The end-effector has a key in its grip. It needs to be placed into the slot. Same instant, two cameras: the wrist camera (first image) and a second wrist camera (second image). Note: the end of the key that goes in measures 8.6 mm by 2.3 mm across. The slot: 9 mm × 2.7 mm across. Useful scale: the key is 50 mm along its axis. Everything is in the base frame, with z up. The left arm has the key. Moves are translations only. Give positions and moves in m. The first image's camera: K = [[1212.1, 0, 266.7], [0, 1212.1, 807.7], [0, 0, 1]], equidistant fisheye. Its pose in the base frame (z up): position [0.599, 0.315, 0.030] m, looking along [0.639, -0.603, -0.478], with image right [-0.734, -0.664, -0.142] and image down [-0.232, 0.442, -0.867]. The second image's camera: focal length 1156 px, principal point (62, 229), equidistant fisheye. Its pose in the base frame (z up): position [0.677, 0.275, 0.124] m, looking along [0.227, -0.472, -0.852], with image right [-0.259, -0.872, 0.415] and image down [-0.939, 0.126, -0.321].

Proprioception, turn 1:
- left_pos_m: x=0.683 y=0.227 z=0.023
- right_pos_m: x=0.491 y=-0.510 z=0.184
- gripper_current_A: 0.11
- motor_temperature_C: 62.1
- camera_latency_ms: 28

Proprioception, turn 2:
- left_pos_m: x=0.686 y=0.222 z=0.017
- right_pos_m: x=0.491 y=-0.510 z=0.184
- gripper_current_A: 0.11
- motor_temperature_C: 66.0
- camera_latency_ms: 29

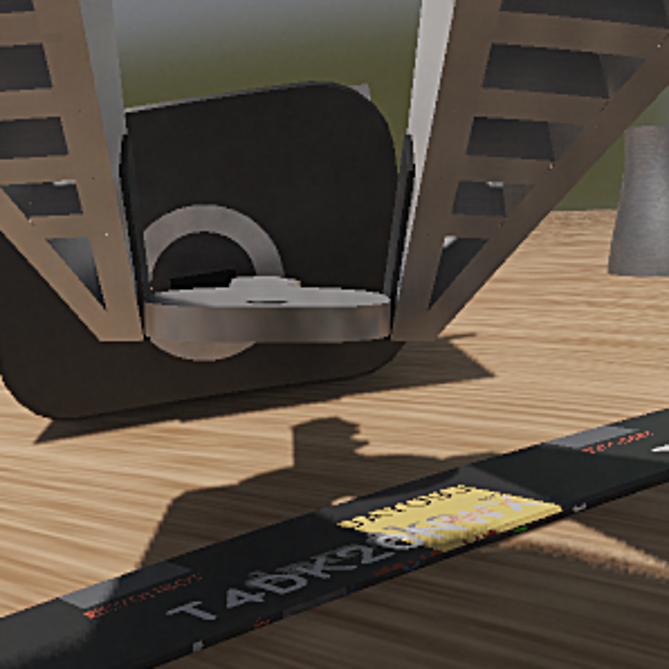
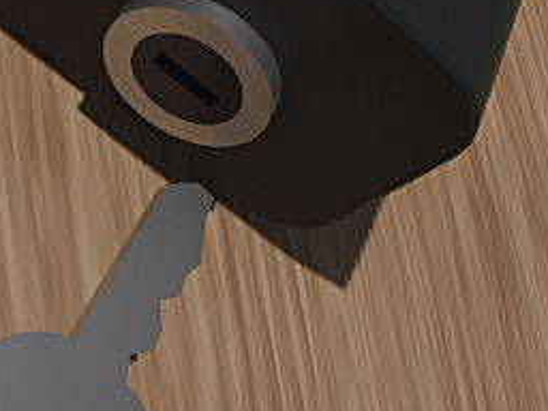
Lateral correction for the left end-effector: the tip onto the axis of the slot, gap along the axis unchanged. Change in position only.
x=0.006 y=0.006 z=0.001

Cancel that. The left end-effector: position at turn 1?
x=0.683 y=0.227 z=0.023

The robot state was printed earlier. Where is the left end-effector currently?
x=0.686 y=0.222 z=0.017
